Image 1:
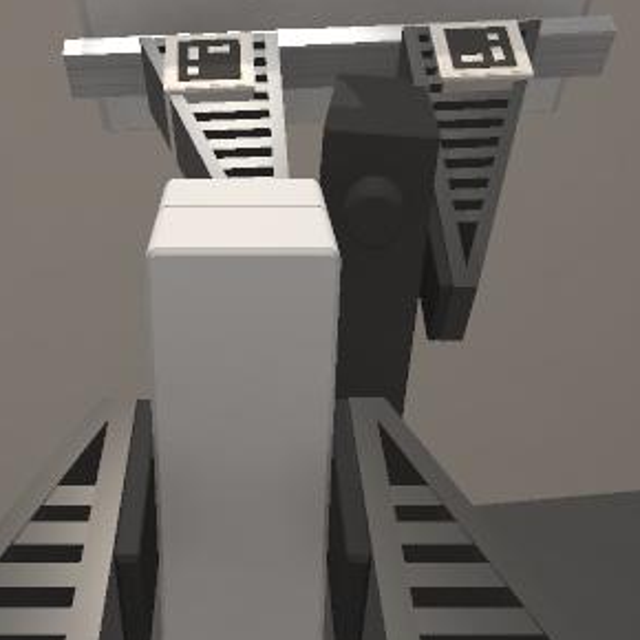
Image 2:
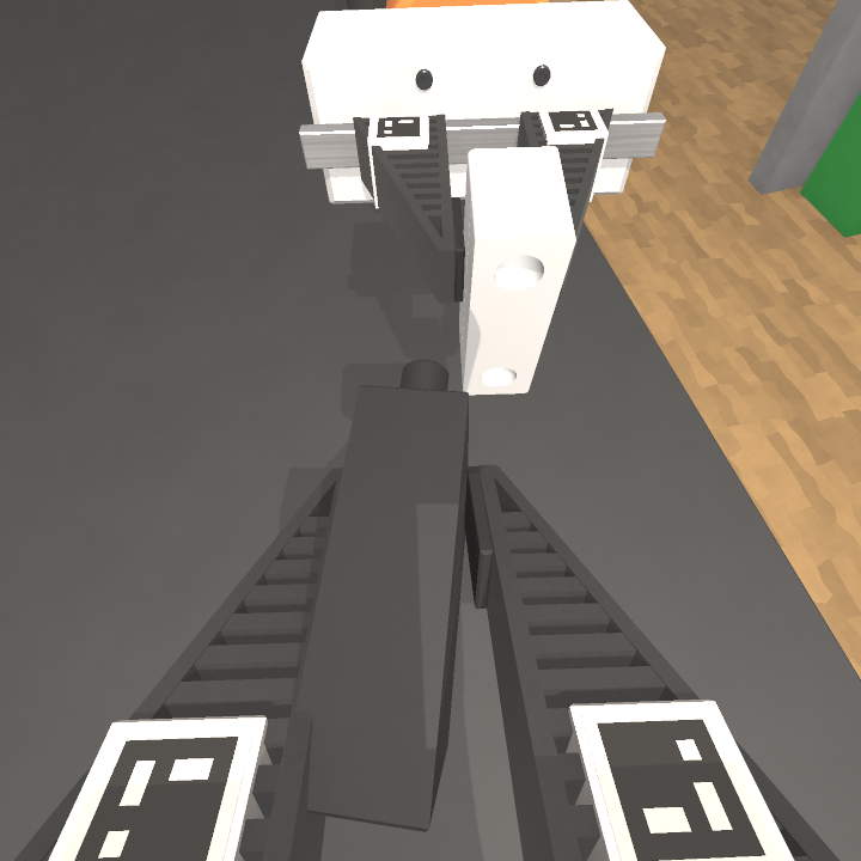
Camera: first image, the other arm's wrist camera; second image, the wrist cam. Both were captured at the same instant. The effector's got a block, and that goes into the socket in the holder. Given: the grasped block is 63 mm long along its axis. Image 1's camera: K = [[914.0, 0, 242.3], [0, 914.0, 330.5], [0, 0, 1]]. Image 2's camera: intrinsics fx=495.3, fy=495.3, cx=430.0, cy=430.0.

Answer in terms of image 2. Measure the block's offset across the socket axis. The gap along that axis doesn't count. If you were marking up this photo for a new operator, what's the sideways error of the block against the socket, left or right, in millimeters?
Left, 17.4 mm
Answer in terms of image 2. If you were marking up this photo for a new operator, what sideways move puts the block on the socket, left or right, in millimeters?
Right, 17.4 mm
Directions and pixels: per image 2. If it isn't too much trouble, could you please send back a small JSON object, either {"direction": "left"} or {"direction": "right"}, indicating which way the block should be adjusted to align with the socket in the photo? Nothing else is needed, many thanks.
{"direction": "right"}
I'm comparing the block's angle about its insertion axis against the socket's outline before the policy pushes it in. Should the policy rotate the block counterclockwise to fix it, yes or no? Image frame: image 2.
No.
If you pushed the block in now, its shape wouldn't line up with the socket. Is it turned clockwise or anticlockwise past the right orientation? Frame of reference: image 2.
It's turned anticlockwise past it.
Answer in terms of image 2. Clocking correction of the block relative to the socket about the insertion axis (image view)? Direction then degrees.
CW 3 deg
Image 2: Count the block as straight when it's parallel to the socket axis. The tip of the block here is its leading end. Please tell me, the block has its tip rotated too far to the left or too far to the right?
Too far to the right.
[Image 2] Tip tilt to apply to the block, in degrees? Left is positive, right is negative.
+8°
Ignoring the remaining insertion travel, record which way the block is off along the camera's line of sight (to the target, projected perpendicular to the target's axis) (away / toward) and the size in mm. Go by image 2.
Away, 0.7 mm
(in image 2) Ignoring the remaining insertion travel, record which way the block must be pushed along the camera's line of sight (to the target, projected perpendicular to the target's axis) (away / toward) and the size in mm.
Toward, 0.7 mm
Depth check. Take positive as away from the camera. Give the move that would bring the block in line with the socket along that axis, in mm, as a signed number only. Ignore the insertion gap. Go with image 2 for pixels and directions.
-0.7
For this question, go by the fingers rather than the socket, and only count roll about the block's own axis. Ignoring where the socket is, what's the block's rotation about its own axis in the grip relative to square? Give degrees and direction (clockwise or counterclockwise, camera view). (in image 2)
5° counterclockwise
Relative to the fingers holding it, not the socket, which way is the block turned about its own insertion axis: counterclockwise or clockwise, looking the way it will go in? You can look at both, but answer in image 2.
Counterclockwise
